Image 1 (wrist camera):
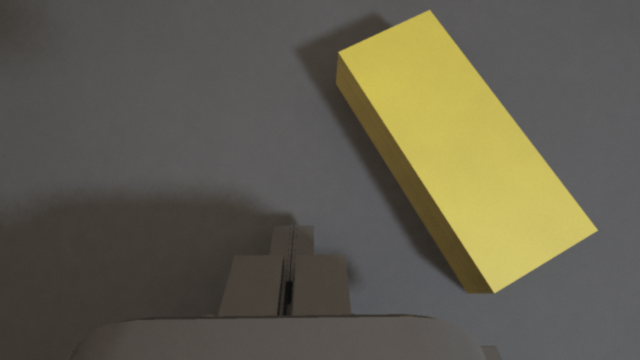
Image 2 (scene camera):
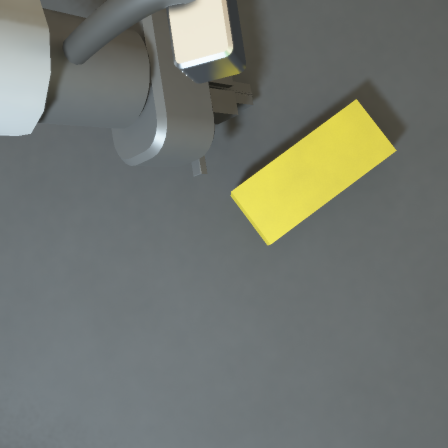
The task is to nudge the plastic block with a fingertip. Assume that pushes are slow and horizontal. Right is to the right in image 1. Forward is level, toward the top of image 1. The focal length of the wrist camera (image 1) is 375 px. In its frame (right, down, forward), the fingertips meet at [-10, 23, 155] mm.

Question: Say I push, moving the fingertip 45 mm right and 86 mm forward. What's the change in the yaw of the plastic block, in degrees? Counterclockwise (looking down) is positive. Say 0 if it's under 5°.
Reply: -32

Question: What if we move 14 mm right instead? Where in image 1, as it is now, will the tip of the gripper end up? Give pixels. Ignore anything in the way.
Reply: [328, 235]
